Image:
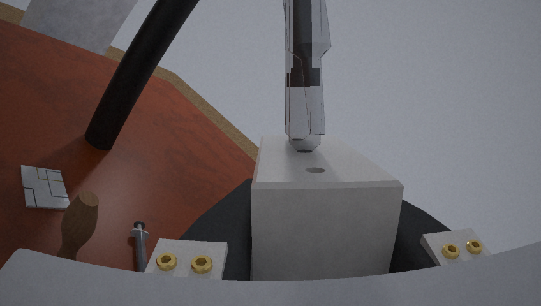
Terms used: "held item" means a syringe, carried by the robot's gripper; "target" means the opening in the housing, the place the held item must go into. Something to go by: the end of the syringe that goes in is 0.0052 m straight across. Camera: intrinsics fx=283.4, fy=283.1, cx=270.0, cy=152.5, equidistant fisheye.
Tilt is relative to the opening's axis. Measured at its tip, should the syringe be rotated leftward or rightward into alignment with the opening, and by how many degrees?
Leftward, 6°
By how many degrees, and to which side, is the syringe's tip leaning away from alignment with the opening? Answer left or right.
6 degrees, right
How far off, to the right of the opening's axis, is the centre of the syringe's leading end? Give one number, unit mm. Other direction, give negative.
+0.3
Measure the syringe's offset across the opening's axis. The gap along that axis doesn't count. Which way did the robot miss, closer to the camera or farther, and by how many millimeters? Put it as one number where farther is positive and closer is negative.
-2.0 mm
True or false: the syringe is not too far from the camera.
True
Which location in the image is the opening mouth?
(315, 170)
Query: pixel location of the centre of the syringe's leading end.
(317, 134)
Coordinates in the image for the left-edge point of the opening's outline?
(304, 169)
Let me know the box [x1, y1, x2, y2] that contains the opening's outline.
[304, 167, 325, 173]
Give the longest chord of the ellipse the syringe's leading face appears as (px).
16 px
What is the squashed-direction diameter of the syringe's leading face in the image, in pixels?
1 px
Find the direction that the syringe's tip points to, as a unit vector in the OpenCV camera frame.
[0.08, 0.99, 0.11]
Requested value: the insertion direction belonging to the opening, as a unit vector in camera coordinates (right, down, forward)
[0.00, 0.98, 0.21]
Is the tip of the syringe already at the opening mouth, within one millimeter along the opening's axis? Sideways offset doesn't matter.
No
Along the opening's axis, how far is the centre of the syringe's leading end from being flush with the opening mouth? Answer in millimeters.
10.1 mm
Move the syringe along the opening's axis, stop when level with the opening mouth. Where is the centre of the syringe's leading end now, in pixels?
(316, 172)
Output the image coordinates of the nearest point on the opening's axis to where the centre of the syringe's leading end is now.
(316, 133)
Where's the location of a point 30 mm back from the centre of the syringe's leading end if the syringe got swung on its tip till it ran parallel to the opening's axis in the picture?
(318, 19)
